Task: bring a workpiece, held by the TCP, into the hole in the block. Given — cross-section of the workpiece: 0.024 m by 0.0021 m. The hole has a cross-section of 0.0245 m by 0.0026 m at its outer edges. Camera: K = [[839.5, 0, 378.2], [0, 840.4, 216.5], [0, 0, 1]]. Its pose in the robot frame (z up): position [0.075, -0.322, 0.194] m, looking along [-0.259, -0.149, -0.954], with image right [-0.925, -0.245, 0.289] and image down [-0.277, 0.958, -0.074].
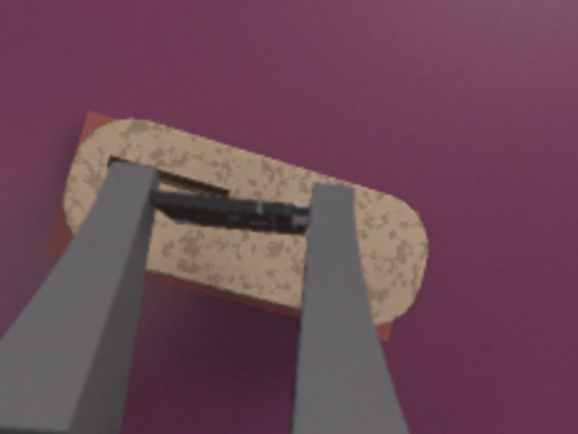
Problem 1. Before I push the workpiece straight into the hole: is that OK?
No. Tilt the workpiece's tail end 11 degrees right, pivoting on its leading end. Turn it 9 degrees clockwise, as seen from its tail end. Move the workpiece 12.7 mm left and 9.7 mm up in the image. Then guide it straight in.
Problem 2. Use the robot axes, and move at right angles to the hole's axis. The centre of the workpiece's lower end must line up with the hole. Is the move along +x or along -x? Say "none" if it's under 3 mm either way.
+x
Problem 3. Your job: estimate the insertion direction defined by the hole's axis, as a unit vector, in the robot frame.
[0.00, 0.00, -1.00]
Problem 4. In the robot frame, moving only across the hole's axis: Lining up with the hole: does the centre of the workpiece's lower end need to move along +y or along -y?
-y
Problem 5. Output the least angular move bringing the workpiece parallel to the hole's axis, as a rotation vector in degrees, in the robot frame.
[1, -11, 0]
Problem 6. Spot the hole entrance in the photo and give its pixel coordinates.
(169, 179)
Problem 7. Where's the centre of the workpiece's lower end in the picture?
(241, 224)
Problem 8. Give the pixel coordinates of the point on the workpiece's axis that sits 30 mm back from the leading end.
(231, 205)
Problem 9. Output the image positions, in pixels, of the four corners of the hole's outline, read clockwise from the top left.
(109, 154), (231, 190), (227, 202), (105, 167)
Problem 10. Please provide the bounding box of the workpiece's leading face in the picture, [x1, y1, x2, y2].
[176, 212, 306, 236]
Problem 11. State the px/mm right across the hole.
5.2
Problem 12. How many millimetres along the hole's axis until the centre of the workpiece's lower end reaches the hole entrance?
Hard to tell from nearly end-on: roughly 7 to 25 mm. A side view would help.
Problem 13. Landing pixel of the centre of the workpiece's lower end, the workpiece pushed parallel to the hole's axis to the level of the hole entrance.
(233, 228)
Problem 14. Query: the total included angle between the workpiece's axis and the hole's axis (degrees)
11 degrees
